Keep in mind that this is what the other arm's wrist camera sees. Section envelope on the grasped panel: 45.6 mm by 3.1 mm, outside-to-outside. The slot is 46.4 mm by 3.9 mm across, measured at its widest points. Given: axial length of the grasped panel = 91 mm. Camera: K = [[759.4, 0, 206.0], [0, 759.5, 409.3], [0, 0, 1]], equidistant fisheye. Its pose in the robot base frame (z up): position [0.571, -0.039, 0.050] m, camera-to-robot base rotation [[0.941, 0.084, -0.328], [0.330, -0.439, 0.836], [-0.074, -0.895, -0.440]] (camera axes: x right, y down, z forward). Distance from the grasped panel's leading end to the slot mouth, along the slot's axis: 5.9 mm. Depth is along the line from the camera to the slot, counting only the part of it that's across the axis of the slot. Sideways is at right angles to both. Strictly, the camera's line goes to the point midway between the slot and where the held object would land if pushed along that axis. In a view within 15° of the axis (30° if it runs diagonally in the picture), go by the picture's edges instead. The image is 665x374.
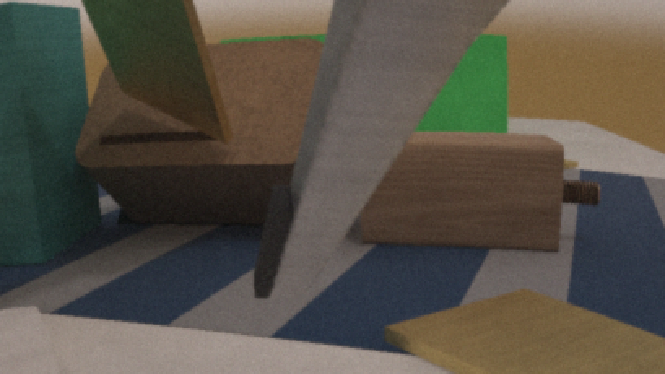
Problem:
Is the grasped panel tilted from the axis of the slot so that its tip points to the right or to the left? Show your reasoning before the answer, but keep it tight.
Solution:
Tip at (175, 113)
30 mm back along its center line: (150, 46)
If it were straight, that would be at (134, 55)
The difference has a component of 17.4 px to the right
At about 3.5 px/mm, that's 17.4 / 3.5 = 5.0 mm
Its back end leans asin(5.0 / 30) = 10° that way, so its tip points to the left
Answer: left
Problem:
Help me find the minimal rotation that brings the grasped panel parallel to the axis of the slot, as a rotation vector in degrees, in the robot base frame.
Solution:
[5, -5, -6]
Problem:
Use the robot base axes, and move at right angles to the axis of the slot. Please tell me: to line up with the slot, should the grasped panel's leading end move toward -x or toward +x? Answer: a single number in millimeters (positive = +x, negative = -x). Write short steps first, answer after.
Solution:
Move to the right ≈ -7.8 mm, along [0.79, 0.37, 0.49]
Move away from the viewer ≈ 0.3 mm, along [-0.61, 0.54, 0.57]
x: -7.8 × 0.79 + 0.3 × -0.61 = -6.3 mm
Answer: -6.3
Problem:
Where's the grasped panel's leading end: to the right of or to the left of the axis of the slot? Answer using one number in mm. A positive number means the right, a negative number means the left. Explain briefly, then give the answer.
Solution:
Tip at (175, 113), slot at (161, 137)
Gap along the axis ≈ 5.9 mm
Pushed straight in, it lands at (182, 124)
Its miss has a component of 24.2 px to the right
Scale that way ≈ 3.11 px/mm
Offset = 24.2 / 3.11 = 7.8 mm
Answer: 7.8
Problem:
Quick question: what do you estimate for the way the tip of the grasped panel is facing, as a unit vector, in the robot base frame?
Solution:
[-0.08, 0.69, -0.72]
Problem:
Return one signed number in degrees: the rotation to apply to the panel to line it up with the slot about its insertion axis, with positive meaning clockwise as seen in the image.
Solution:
-27
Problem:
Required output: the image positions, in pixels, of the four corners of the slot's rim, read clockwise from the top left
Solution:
(101, 135), (229, 129), (227, 140), (98, 145)
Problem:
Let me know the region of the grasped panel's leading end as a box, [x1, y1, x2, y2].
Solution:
[122, 86, 233, 145]
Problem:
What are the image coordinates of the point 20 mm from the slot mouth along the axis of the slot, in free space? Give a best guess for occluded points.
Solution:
(135, 101)
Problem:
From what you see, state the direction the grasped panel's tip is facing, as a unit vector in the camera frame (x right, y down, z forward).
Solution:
[0.20, 0.34, 0.92]
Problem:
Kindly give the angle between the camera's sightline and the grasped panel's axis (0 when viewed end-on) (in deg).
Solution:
45
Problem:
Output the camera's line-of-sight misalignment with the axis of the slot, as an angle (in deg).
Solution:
43
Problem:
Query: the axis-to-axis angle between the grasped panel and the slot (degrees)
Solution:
10
